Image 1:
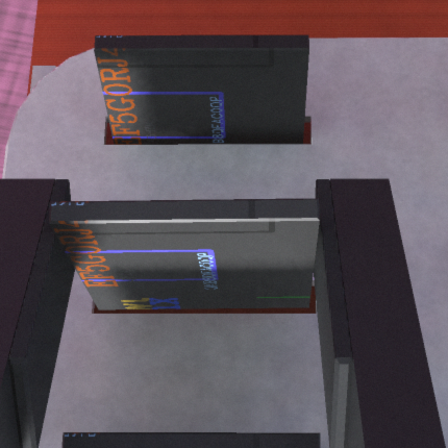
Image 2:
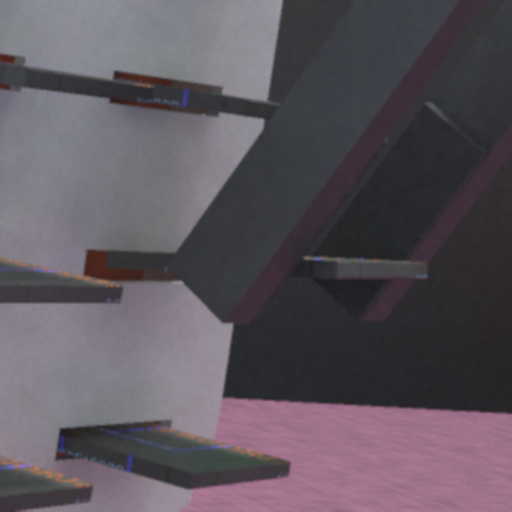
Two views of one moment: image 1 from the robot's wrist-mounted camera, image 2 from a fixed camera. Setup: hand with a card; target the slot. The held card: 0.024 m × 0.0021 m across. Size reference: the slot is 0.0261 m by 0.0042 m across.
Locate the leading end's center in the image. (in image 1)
(203, 300)
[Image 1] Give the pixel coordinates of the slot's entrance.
(204, 296)
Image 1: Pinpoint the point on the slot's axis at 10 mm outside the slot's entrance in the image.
(200, 261)
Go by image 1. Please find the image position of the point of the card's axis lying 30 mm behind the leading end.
(185, 217)
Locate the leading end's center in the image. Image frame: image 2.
(157, 260)
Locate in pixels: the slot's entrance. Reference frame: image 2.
(141, 267)
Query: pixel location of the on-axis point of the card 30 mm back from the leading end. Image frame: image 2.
(368, 269)
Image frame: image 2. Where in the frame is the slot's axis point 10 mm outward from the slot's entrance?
(206, 281)
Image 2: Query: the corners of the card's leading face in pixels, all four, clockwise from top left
(105, 250), (205, 252), (205, 268), (105, 267)
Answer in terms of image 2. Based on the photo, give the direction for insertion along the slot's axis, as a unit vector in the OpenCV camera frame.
[-0.77, -0.12, 0.63]
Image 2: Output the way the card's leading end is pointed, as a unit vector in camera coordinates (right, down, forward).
[-0.79, 0.02, 0.61]
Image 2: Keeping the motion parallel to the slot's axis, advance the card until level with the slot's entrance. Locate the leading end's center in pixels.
(143, 256)
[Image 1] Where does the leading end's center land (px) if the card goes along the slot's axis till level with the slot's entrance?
(204, 307)
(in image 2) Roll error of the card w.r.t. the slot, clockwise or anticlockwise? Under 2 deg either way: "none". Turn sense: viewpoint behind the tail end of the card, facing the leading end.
none
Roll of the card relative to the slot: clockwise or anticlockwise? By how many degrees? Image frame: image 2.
Anticlockwise, 0.4 deg
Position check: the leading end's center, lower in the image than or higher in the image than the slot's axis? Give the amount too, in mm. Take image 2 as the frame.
Higher, 1.3 mm
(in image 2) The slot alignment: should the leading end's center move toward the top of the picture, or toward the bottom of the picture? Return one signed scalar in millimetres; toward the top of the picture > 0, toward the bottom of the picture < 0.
-1.3
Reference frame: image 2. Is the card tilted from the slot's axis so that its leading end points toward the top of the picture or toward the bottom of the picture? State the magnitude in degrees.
Down, 8.2 deg
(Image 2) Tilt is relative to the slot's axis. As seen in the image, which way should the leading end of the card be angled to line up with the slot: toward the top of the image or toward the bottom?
top
